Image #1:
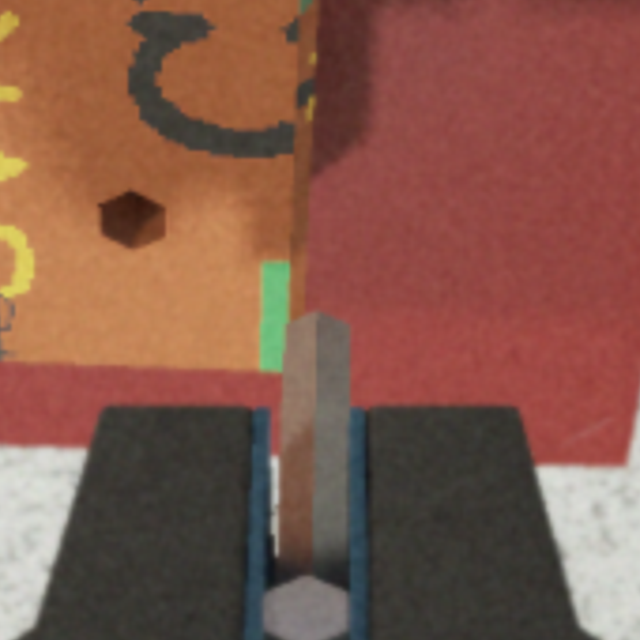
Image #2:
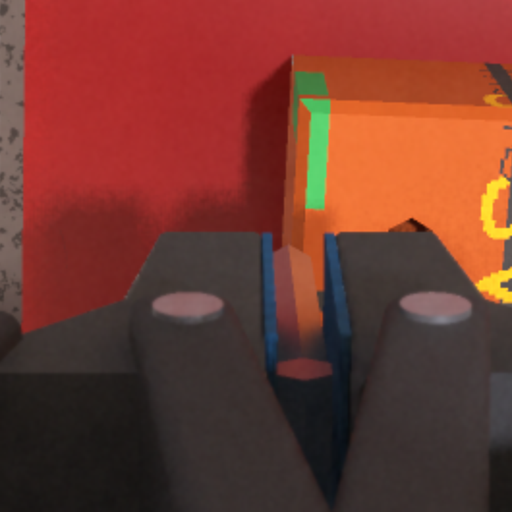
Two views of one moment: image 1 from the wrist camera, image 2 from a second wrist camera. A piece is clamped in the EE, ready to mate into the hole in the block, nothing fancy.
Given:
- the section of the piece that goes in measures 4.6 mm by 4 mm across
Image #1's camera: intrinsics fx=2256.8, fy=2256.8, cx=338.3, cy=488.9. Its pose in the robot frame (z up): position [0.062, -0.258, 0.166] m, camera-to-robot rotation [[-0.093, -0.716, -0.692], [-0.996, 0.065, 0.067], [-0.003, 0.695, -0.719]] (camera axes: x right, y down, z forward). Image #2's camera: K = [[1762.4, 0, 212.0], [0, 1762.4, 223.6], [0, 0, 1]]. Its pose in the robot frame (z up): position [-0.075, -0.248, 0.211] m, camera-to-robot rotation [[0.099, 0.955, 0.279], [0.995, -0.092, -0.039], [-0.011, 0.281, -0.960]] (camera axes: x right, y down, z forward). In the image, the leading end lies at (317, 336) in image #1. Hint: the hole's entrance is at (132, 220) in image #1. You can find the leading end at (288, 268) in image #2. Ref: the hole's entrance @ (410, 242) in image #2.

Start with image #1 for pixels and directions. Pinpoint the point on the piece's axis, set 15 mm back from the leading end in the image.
(314, 511)
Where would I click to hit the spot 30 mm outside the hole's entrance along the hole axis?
(94, 555)
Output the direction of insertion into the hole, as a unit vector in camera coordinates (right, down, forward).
[0.00, -0.70, 0.72]
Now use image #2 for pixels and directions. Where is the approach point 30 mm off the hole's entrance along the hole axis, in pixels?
(446, 352)
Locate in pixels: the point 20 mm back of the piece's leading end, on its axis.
(296, 341)
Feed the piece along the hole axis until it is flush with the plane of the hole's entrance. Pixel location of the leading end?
(284, 234)
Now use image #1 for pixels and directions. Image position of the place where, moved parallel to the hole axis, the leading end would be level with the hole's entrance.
(319, 230)
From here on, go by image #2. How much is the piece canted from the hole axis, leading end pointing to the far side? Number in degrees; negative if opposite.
1
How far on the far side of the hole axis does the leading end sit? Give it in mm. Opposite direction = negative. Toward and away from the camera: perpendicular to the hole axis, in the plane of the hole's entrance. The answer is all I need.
-3.3
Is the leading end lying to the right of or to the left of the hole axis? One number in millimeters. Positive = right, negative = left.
-11.6
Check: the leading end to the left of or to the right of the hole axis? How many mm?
Left, 11.6 mm
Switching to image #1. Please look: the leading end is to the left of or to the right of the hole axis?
Right
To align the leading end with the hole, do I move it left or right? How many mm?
Left, 12.0 mm
